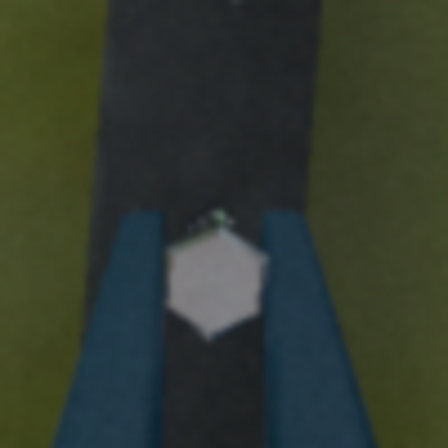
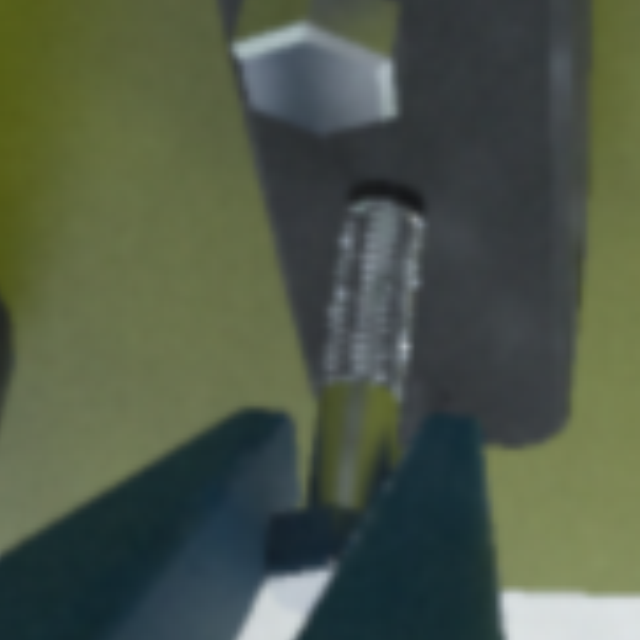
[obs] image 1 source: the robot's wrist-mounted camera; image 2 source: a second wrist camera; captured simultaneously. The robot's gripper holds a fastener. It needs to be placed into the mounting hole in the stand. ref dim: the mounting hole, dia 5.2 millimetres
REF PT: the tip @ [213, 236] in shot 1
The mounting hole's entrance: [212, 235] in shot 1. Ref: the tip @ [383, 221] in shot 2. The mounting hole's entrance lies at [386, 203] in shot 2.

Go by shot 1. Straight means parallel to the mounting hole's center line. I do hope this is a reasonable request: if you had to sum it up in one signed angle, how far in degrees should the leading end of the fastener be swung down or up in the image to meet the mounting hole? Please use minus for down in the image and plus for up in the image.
-2°
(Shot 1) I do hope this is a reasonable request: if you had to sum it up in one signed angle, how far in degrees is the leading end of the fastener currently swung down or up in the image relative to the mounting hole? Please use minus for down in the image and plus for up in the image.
+2°
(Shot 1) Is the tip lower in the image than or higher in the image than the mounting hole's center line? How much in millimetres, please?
0.1 mm higher
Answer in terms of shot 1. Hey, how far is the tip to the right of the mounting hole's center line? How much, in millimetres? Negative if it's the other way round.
0.0
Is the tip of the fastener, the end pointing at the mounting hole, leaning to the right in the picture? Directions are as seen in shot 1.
Yes
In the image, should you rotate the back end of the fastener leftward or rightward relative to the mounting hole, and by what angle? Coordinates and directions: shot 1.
Rightward, 2°
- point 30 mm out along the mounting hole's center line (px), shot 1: [230, 277]
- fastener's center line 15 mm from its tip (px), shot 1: [214, 262]
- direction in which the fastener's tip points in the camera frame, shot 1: [0.00, 0.04, 1.00]
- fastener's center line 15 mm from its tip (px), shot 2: [355, 431]
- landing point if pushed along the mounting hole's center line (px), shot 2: [386, 203]
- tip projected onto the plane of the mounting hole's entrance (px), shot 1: [212, 235]
